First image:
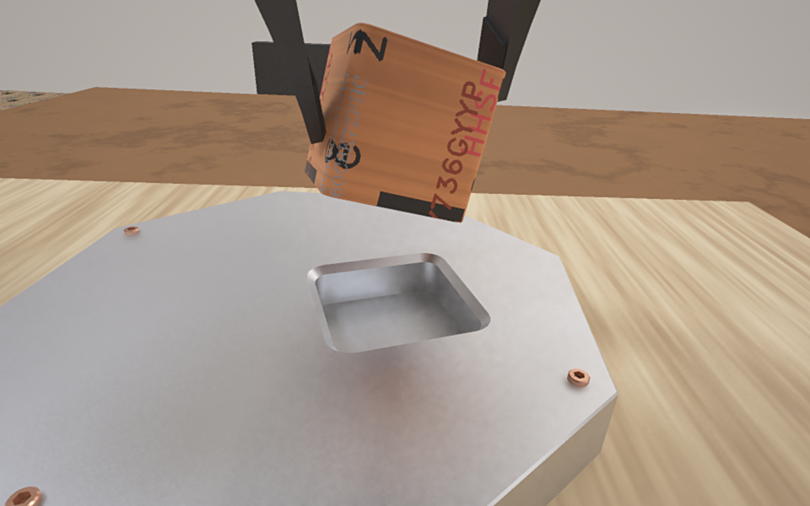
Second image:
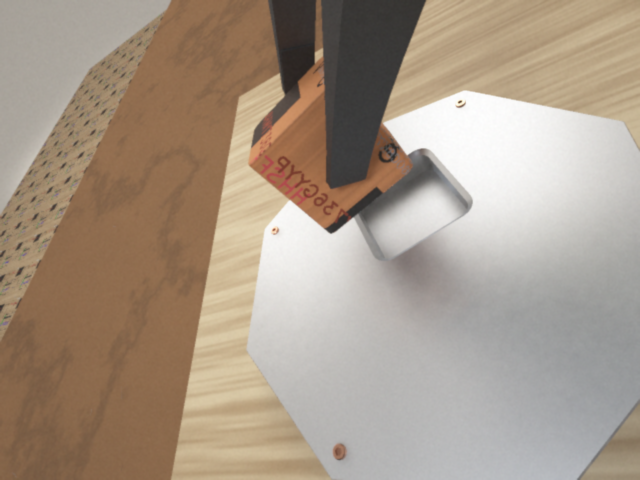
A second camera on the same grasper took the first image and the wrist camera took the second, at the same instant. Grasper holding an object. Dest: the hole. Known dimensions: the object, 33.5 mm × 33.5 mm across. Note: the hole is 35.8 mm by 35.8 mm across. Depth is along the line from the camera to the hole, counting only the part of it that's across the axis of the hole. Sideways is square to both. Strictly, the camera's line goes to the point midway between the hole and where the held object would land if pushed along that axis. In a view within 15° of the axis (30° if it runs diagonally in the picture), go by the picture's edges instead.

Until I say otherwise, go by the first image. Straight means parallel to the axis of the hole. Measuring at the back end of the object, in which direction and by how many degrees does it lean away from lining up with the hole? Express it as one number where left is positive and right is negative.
-13.0°

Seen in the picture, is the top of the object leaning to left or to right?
right

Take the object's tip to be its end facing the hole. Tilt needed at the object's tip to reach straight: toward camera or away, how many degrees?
Away, 13.4°

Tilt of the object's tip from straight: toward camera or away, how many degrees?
Toward, 13.4°

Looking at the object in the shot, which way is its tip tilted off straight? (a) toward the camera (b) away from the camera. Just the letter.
a

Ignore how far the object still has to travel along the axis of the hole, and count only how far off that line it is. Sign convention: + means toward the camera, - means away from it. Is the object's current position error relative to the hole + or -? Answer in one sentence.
The error is -.

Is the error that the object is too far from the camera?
Yes

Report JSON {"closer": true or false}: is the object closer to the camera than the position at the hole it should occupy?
{"closer": false}

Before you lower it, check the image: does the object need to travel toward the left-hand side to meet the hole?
No

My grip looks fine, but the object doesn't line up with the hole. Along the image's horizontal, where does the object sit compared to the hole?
To the left of it.
